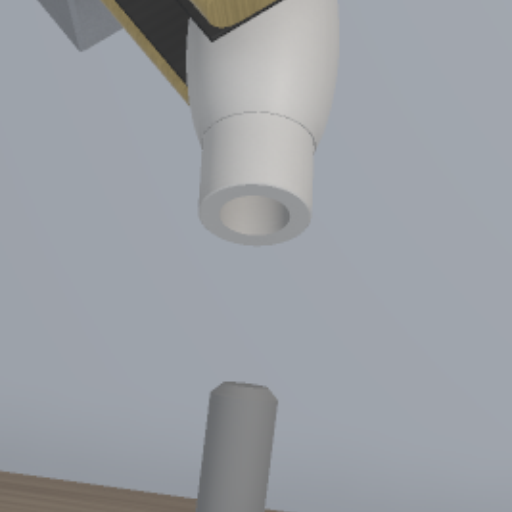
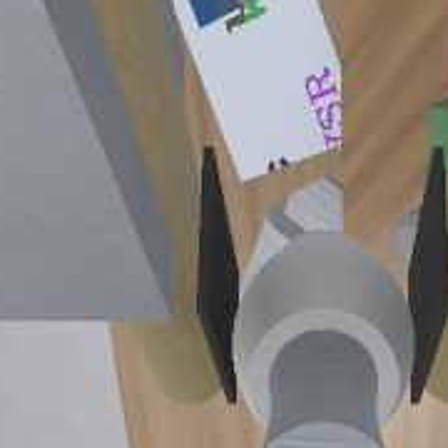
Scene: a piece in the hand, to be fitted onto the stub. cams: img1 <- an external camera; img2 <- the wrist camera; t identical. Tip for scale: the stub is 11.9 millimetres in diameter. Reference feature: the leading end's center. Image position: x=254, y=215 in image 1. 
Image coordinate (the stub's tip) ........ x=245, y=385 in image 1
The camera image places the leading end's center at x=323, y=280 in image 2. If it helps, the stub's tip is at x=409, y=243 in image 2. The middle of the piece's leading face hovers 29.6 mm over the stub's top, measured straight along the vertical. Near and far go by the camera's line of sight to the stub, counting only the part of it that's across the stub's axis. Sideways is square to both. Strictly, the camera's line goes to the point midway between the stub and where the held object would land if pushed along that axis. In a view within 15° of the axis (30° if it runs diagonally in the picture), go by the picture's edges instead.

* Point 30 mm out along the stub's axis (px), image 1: x=266, y=214
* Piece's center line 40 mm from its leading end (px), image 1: x=263, y=32
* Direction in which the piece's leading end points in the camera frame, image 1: [-0.09, 0.85, -0.52]
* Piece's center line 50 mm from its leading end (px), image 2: x=323, y=359
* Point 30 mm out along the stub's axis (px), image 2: x=328, y=291
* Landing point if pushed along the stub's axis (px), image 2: x=404, y=234
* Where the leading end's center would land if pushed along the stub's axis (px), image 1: x=234, y=384

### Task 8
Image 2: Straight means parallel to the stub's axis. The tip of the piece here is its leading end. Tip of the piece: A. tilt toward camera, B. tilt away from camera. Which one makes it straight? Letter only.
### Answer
A

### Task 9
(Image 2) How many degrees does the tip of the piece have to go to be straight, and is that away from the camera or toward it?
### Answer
34°, toward the camera

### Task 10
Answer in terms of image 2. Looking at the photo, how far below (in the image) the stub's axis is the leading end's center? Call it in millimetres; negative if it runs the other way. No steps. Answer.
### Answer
-2.2

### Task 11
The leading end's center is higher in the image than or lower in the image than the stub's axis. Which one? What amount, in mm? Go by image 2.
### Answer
Higher, 2.2 mm
